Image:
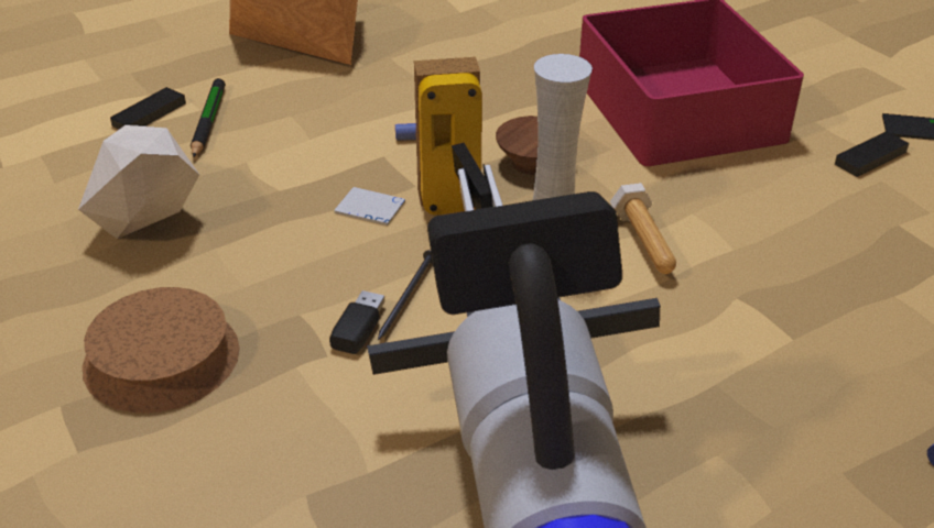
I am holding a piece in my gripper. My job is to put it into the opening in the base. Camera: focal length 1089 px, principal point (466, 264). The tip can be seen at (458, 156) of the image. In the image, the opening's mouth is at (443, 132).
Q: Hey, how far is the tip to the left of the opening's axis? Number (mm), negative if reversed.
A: -4.8
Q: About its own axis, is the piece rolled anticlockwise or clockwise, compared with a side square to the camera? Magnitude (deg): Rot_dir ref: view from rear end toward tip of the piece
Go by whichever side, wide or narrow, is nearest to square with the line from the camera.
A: 19° clockwise
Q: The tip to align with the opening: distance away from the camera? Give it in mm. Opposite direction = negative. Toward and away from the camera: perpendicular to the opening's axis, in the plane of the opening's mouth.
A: -10.2
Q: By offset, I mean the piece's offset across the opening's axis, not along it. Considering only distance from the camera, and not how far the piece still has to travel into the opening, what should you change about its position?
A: Move it closer to the camera
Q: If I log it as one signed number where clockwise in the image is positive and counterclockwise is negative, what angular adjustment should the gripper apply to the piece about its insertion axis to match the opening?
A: 6°
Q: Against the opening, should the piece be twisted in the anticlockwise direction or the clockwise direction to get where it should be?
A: clockwise
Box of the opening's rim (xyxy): [434, 115, 451, 148]
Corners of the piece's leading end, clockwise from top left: (452, 145), (462, 143), (465, 167), (455, 169)
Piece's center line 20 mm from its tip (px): (471, 177)
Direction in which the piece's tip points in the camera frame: [-0.31, -0.60, 0.74]
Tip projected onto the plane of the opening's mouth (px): (456, 146)
